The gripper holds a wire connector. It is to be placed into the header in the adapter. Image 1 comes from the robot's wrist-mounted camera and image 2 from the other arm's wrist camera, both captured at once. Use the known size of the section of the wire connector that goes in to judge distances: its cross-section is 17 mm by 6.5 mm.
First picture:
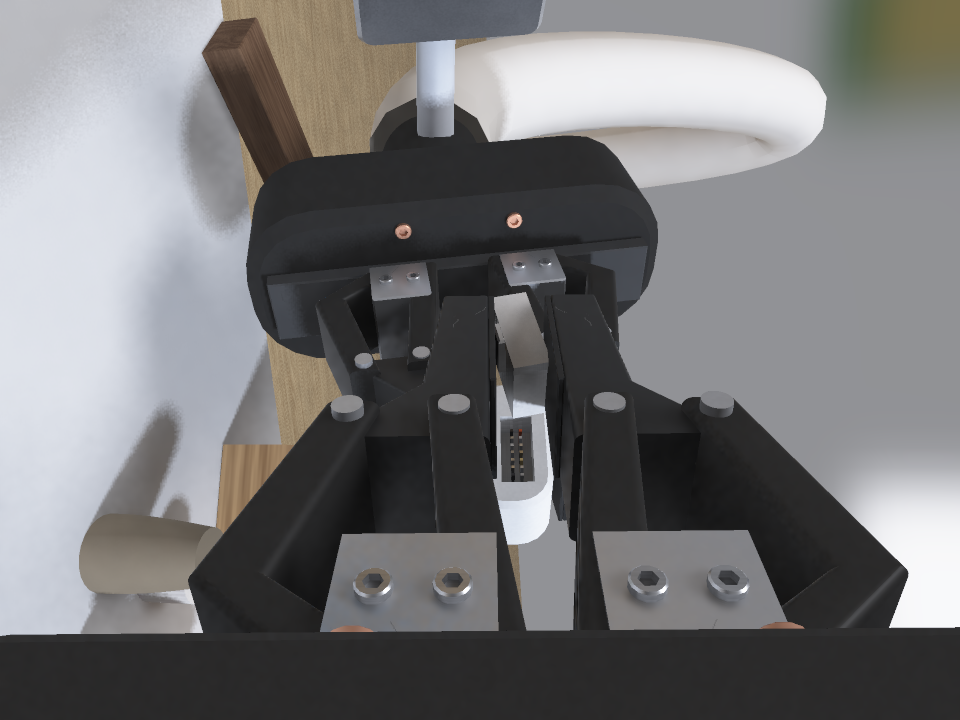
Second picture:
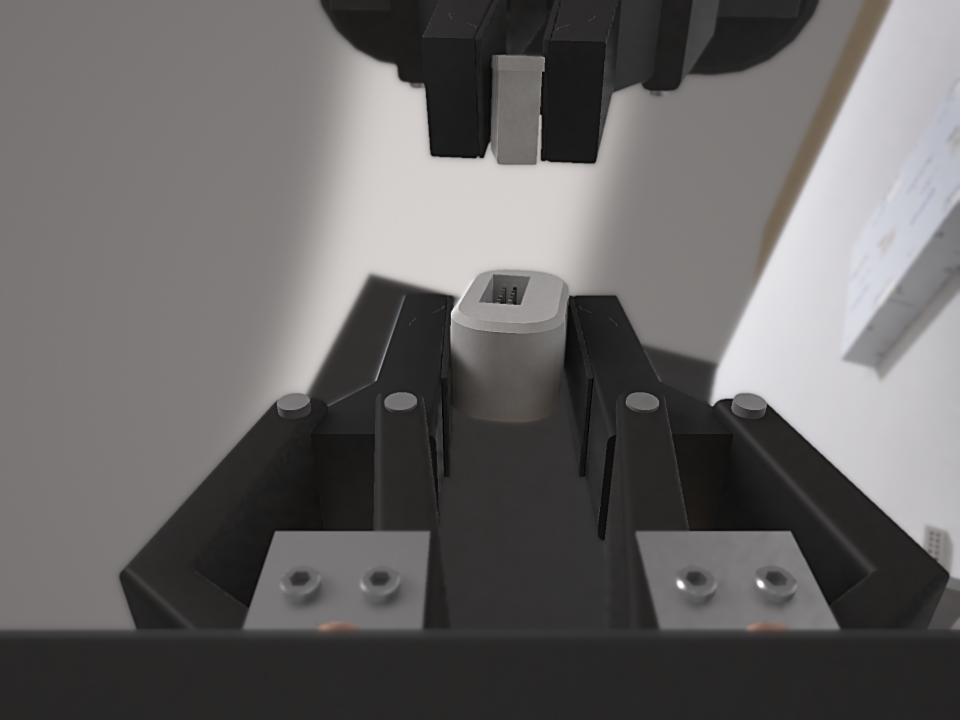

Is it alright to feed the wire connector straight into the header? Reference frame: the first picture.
No. Twist the wire connector 12.2° clockwise, as seen from its rear end. Then guide it straight in.
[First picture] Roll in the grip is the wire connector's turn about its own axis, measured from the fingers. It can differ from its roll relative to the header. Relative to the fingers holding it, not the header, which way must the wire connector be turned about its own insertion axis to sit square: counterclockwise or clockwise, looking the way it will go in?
Clockwise
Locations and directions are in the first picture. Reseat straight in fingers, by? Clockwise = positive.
+12.2°
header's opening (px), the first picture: x=516, y=448
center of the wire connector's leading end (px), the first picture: x=518, y=383
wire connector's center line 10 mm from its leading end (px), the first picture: x=519, y=350
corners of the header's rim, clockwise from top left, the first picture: x=500, y=416, x=531, y=416, x=535, y=481, x=501, y=482
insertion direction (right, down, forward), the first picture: [0.02, 0.66, 0.75]
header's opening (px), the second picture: x=506, y=288
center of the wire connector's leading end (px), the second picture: x=512, y=158
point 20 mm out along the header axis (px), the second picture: x=510, y=177
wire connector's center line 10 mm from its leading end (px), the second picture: x=514, y=96
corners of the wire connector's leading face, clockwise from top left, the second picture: x=490, y=151, x=525, y=152, x=537, y=166, x=496, y=165
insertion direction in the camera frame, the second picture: [-0.02, 0.92, 0.38]
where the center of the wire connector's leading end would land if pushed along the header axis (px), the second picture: x=507, y=288
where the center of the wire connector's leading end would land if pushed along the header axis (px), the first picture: x=516, y=449
